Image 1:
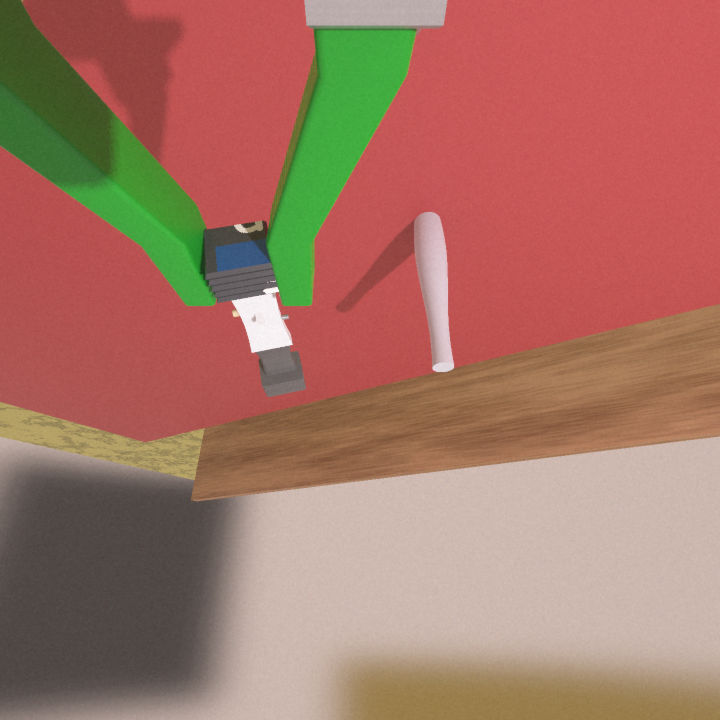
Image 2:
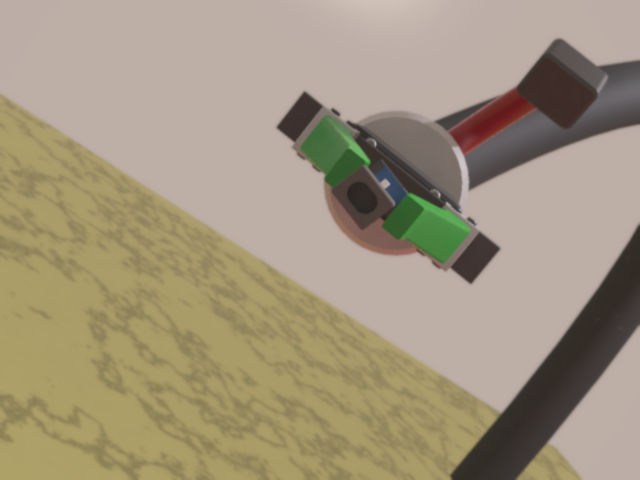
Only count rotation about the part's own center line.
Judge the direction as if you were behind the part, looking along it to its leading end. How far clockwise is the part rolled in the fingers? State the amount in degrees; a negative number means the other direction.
-13.3
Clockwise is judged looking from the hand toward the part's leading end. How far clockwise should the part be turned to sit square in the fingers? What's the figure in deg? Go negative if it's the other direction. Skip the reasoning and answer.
13.3
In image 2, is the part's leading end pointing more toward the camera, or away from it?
toward
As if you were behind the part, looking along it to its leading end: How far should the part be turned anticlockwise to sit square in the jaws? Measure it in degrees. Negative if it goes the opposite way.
-13.3
